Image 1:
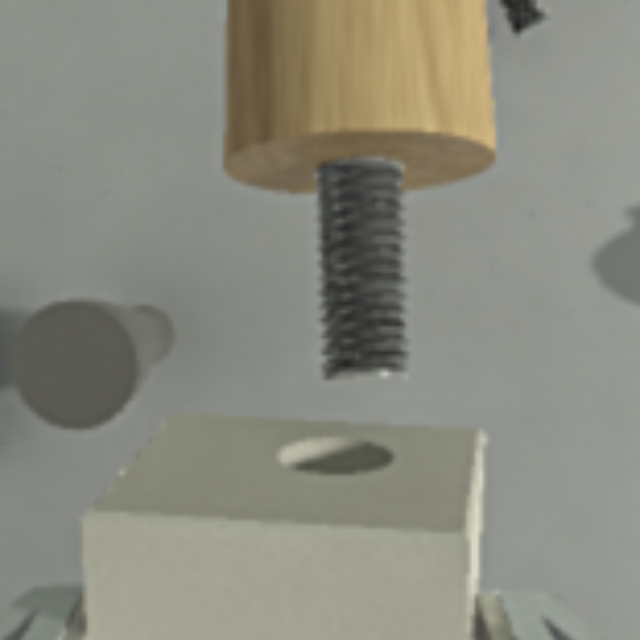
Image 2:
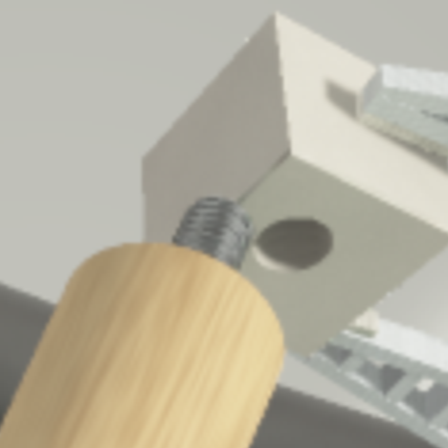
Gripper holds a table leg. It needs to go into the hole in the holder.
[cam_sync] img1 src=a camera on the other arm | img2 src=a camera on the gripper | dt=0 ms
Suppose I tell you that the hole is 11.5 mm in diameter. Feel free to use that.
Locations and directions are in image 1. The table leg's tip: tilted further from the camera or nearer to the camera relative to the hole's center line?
nearer

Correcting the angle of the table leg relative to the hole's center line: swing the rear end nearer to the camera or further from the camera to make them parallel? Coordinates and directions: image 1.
nearer

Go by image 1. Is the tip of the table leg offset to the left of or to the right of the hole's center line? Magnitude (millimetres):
right, 3 mm

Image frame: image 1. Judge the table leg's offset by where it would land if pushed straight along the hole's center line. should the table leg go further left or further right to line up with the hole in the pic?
further left

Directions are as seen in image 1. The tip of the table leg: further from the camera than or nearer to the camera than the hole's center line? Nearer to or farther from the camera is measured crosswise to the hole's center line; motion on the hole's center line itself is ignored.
further

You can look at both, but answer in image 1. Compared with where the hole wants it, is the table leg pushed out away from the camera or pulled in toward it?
Pushed out

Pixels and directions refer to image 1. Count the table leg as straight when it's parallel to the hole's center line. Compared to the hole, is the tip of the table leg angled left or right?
Right.

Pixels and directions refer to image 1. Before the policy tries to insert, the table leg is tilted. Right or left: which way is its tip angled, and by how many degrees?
Right, 3 degrees
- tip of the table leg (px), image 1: (365, 380)
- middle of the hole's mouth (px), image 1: (335, 455)
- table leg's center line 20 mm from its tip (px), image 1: (360, 196)
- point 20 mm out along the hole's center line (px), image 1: (338, 255)
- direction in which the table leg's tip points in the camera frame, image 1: [0.03, 1.00, -0.04]
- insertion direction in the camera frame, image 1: [0.00, 0.95, 0.31]
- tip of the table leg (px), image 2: (220, 223)
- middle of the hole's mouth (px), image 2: (293, 245)
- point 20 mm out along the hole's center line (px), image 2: (306, 352)
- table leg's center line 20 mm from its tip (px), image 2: (178, 317)
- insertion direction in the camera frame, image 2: [0.02, -0.84, 0.55]
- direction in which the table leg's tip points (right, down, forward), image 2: [0.35, -0.73, 0.59]
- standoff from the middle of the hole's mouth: 4 mm
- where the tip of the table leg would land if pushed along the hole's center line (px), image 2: (218, 202)
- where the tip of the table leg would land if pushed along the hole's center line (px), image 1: (364, 415)

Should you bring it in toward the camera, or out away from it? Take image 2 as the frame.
Out away from it

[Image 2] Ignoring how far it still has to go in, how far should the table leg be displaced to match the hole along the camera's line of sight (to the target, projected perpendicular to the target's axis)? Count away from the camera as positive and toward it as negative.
+11 mm

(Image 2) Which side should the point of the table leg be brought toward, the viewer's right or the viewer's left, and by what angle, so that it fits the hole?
The viewer's left, 18°

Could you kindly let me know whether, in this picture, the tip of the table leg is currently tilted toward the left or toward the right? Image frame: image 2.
The tip is tilted toward the right.
